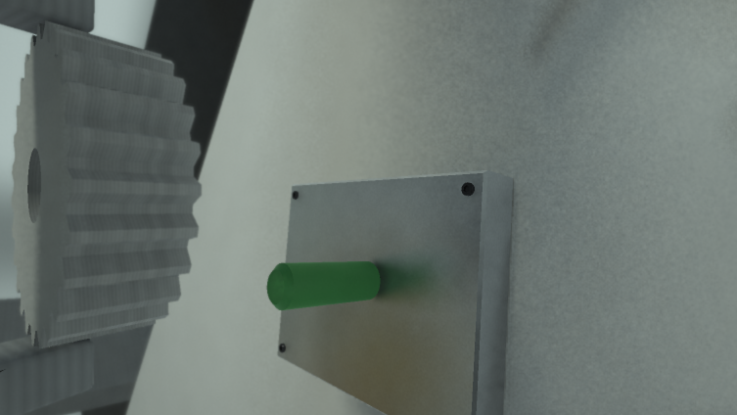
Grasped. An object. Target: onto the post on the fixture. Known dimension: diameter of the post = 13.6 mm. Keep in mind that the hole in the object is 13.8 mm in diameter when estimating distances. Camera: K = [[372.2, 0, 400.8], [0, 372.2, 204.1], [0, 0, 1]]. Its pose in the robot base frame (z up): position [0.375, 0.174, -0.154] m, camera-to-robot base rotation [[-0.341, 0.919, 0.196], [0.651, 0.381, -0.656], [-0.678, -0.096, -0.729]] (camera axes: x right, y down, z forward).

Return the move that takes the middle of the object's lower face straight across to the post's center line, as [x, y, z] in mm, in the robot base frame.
[22.5, 7.4, 0.0]

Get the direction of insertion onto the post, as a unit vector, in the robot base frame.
[0.00, 0.00, -1.00]

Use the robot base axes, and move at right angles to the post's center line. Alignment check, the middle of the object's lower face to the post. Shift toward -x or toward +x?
+x

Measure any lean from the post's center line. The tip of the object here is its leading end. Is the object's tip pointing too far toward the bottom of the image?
No

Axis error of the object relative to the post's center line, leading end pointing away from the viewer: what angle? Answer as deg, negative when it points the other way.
5

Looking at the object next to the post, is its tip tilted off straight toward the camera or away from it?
Its tip is tilted off away from the camera.

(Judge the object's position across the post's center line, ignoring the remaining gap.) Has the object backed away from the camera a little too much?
No

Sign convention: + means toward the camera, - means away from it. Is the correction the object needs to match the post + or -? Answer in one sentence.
The correction is -.

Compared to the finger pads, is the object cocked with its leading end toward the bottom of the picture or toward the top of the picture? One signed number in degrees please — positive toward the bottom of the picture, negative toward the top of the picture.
1

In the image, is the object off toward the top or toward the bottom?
Top

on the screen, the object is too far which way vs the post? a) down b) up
b
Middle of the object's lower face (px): (141, 189)
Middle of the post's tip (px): (275, 286)
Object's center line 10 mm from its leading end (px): (82, 187)
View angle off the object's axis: 73°
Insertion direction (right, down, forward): [0.68, 0.10, 0.73]
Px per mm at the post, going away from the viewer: 1.8
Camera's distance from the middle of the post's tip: 11.5 cm
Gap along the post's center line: 35.0 mm
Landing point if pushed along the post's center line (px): (285, 204)
